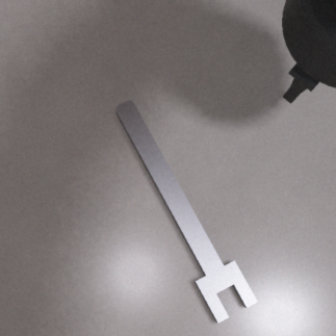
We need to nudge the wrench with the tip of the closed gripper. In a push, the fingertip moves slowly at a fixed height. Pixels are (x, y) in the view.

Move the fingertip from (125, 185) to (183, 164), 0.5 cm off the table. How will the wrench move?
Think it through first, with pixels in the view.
In the view, it goes mostly right.
The center of mass is at (183, 216).
The push's line passes above the center of mass.
Pushing right, above the center of mass, turns it clockwise.
Answer: It slides, and turns clockwise by about 20° (seen from above).
